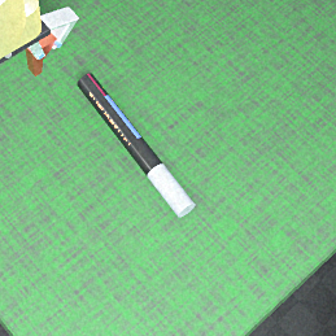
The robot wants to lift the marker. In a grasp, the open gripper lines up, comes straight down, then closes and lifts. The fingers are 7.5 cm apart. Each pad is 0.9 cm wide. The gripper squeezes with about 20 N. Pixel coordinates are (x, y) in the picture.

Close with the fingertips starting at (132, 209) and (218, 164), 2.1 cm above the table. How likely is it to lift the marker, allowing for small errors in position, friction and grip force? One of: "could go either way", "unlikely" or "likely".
unlikely
